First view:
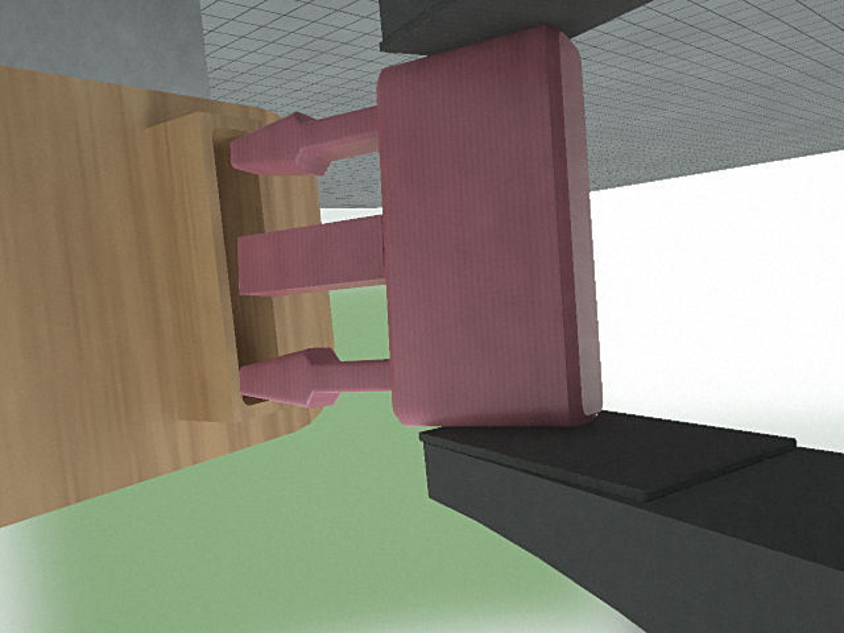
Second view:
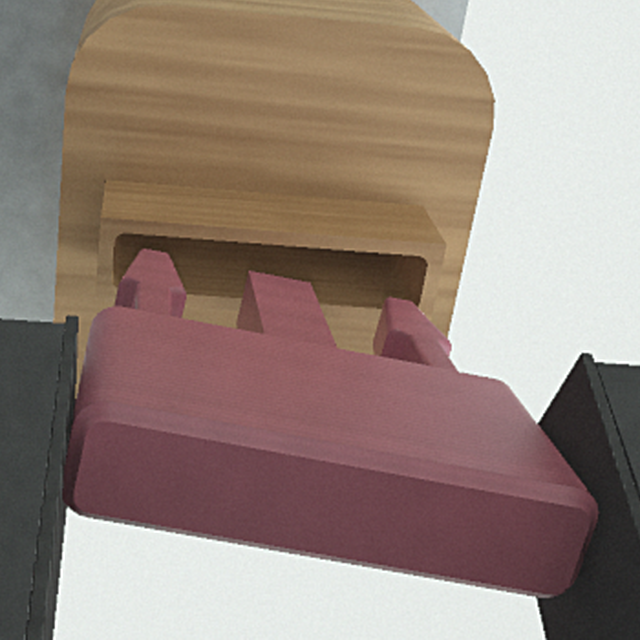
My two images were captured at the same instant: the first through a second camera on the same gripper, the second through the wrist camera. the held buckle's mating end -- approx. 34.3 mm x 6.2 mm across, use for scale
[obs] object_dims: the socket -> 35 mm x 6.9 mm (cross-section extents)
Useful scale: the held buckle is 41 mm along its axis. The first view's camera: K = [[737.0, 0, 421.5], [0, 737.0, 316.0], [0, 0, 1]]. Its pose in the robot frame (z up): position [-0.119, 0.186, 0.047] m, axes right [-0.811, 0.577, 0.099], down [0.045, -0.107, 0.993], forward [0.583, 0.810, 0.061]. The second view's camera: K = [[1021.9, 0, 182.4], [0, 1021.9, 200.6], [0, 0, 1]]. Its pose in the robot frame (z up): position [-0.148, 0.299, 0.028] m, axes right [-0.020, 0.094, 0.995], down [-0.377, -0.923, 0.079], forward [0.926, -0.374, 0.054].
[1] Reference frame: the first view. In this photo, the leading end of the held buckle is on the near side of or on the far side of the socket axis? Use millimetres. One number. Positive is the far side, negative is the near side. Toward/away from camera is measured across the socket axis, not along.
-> -2.0
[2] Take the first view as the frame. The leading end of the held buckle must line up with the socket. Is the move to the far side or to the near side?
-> far side
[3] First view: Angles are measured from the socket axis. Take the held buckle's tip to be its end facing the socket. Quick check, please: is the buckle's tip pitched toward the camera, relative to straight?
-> Yes
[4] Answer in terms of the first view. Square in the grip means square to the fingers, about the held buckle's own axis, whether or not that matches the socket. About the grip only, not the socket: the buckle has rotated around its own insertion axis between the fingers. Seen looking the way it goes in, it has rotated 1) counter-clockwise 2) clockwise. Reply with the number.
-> 2
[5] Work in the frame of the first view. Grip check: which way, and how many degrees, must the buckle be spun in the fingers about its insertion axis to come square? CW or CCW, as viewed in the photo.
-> CCW 7°
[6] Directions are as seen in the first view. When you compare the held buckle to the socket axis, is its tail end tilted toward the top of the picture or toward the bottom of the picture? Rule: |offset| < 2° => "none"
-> none
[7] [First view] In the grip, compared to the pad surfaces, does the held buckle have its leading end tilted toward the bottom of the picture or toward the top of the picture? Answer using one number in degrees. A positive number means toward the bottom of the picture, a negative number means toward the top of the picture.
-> 1
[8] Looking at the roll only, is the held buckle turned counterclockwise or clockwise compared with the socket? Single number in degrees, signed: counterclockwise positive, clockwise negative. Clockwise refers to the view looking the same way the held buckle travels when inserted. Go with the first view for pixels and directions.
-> -7
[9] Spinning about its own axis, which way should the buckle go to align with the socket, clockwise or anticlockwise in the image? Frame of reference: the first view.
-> It should go anticlockwise.
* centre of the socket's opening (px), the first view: (248, 267)
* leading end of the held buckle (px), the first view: (252, 268)
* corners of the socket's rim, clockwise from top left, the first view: (210, 126), (253, 131), (283, 396), (243, 407)
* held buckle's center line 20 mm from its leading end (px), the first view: (391, 249)
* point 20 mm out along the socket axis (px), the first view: (368, 252)
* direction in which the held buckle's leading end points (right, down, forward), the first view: [-0.88, 0.07, 0.48]
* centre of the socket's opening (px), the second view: (269, 272)
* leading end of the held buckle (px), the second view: (272, 301)
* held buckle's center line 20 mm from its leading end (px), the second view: (295, 379)
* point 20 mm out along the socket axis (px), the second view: (290, 367)
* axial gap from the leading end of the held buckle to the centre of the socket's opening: 3.0 mm
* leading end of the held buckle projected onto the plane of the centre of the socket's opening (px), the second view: (269, 288)
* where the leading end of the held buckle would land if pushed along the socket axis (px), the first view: (236, 270)
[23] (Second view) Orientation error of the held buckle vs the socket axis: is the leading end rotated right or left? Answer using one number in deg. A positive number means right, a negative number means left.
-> -2
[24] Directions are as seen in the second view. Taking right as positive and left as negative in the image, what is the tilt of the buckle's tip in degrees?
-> -2°
